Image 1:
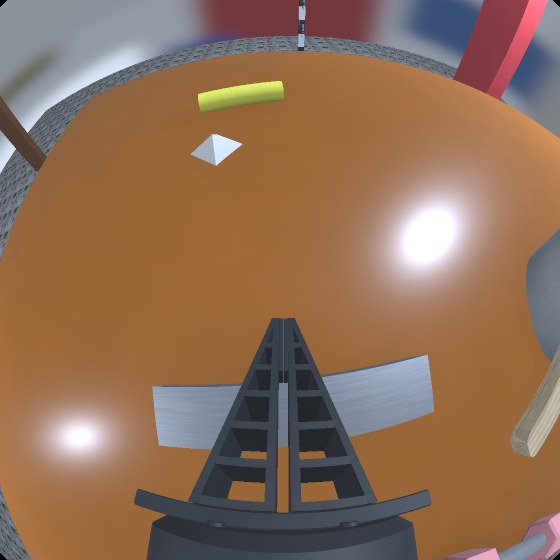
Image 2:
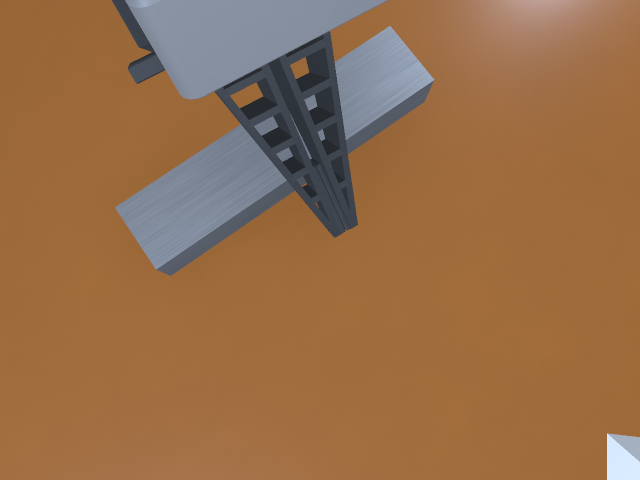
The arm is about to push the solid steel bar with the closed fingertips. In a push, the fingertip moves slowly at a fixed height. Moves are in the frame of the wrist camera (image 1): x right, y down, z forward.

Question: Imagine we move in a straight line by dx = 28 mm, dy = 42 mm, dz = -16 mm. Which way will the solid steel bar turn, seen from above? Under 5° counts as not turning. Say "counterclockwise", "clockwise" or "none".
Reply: clockwise

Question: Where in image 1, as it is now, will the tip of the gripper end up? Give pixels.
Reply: [337, 407]

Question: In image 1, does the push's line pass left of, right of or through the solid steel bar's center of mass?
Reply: Right of it

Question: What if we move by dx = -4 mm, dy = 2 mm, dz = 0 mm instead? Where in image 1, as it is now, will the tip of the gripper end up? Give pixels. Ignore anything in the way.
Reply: [276, 328]

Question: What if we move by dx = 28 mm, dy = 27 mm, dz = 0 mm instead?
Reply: [333, 370]

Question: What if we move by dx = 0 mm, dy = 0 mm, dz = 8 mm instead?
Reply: [283, 322]

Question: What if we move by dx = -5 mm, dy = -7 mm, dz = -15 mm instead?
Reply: [273, 315]
